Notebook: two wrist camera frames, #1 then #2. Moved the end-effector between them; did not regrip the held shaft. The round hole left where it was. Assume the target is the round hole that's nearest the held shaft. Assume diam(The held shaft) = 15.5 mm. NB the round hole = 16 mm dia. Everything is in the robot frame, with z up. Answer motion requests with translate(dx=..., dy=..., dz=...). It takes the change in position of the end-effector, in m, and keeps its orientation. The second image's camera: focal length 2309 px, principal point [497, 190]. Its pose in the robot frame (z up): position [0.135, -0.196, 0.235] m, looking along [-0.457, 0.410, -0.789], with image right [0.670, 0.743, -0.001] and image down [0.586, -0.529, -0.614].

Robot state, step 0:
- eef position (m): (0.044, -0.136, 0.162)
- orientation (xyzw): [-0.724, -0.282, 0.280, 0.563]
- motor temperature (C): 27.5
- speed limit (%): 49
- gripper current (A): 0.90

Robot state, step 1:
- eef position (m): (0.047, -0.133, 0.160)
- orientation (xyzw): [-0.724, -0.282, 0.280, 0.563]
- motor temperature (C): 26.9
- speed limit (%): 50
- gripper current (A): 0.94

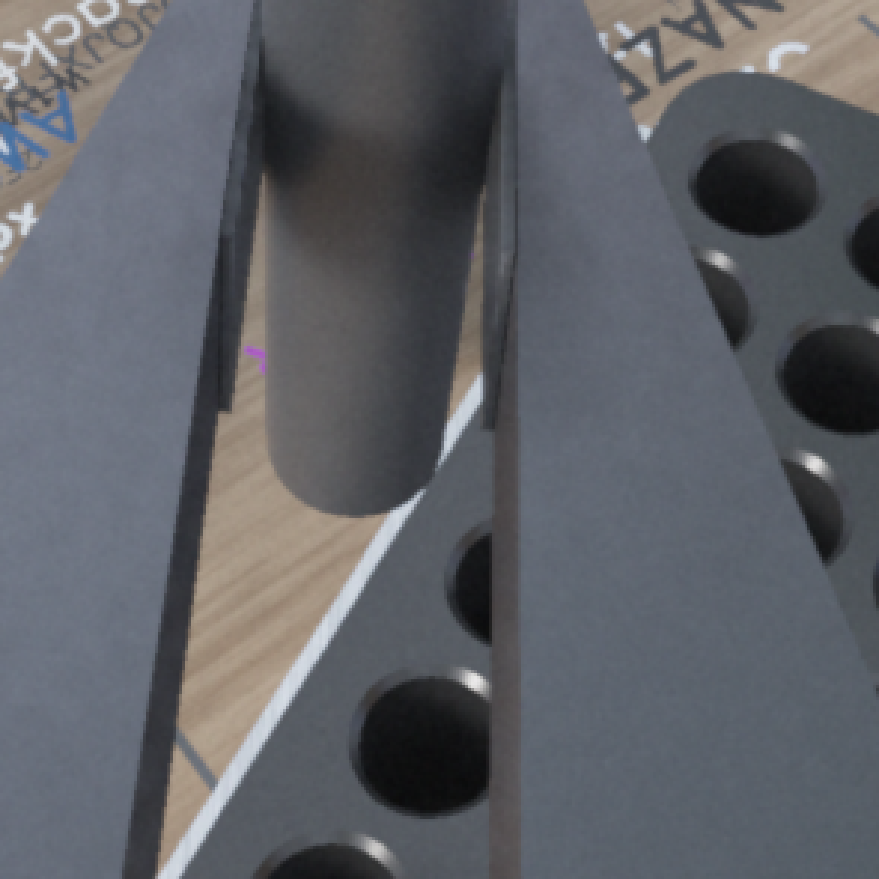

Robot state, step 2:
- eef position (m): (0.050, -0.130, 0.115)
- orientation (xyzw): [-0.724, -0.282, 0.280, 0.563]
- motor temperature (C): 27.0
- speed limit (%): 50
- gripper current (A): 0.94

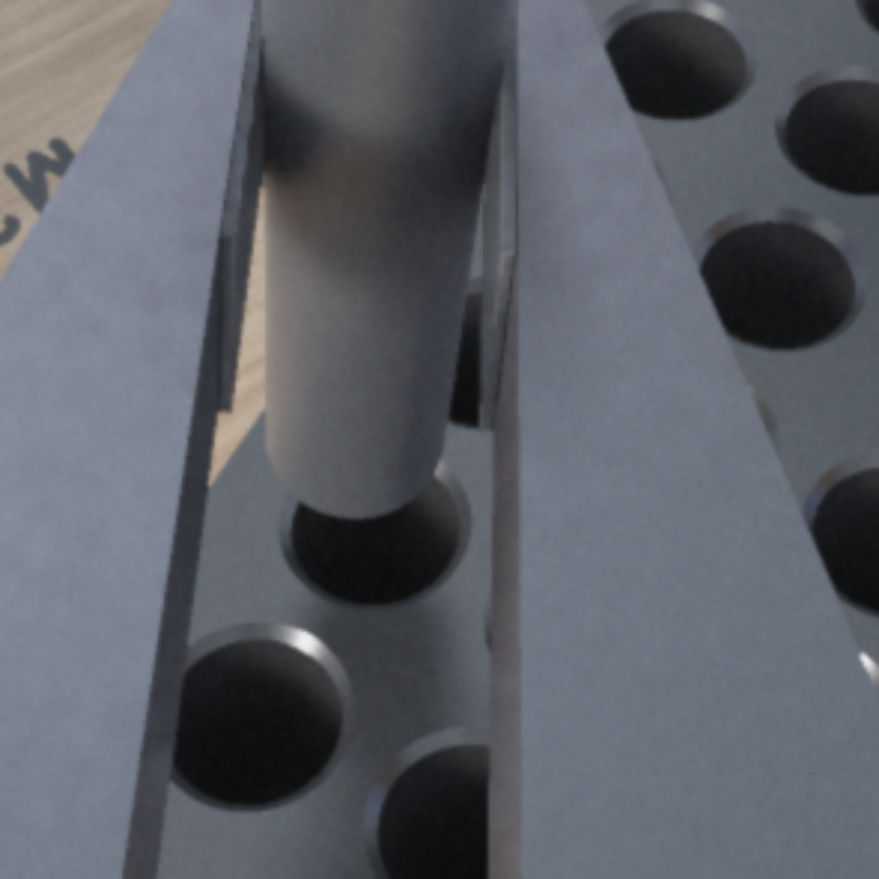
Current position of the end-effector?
(0.050, -0.130, 0.115)

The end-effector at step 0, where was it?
(0.044, -0.136, 0.162)

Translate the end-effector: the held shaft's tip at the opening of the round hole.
translate(dx=-0.001, dy=0.002, dz=-0.019)
